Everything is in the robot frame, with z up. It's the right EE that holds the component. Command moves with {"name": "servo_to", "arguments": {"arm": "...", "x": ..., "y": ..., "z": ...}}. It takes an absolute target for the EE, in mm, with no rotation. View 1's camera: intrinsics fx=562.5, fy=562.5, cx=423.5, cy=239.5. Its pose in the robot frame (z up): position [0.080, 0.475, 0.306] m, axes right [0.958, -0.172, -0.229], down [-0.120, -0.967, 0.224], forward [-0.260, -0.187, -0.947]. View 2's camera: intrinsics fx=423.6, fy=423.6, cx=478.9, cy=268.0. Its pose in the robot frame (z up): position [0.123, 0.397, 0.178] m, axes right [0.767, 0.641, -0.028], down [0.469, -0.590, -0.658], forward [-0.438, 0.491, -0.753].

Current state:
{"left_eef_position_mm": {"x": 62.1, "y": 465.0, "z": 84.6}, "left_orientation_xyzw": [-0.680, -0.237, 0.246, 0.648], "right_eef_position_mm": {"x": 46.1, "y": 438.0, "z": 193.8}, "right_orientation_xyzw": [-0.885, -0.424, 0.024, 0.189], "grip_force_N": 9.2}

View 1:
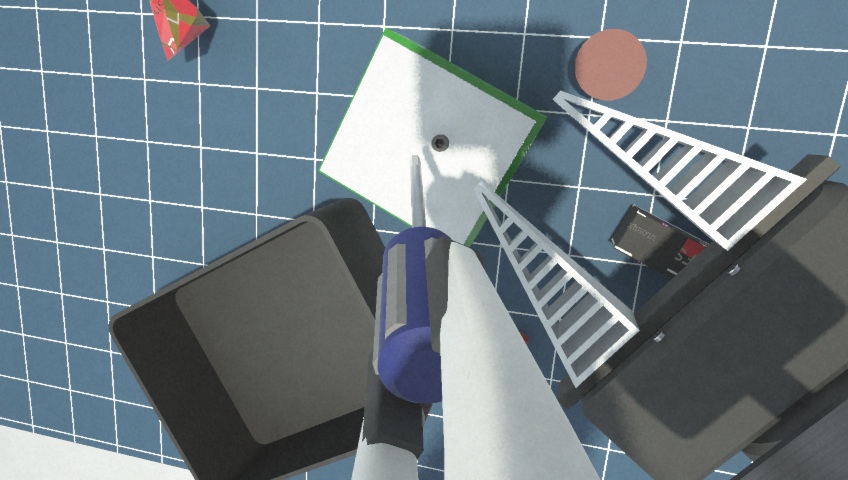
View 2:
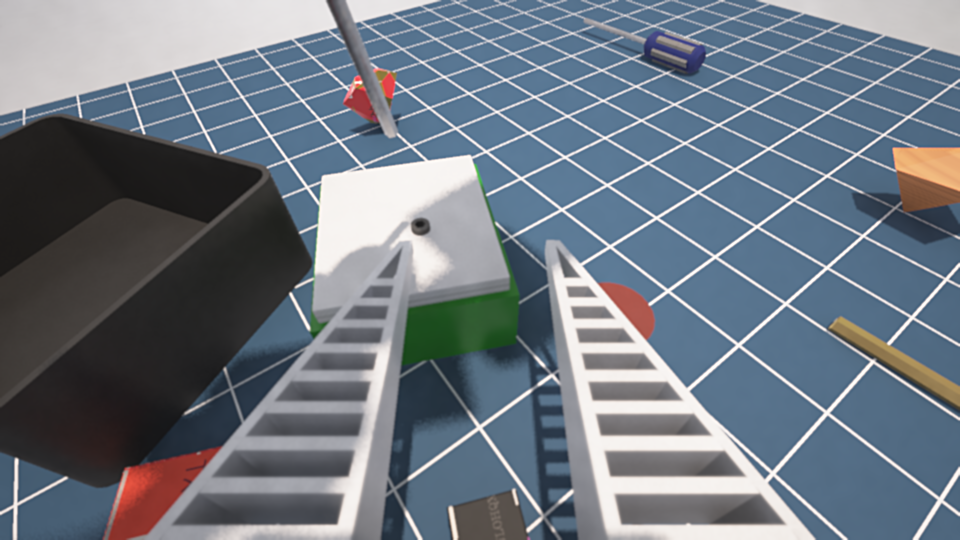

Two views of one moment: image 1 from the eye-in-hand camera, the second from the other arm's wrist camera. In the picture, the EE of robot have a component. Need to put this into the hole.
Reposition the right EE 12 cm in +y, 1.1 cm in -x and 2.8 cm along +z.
{"name": "servo_to", "arguments": {"arm": "right", "x": 35.1, "y": 558.0, "z": 221.8}}
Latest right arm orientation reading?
[-0.885, -0.424, 0.024, 0.189]
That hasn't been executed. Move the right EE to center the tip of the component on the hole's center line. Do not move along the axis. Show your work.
Now at {"x": 46.1, "y": 438.0, "z": 193.8}
Move by {"x": 1.6, "y": 3.1, "z": 0.0}
x: 46.1 + 1.6 = 47.7
y: 438.0 + 3.1 = 441.1
z: 193.8 + 0.0 = 193.8
Answer: {"name": "servo_to", "arguments": {"arm": "right", "x": 47.7, "y": 441.1, "z": 193.8}}
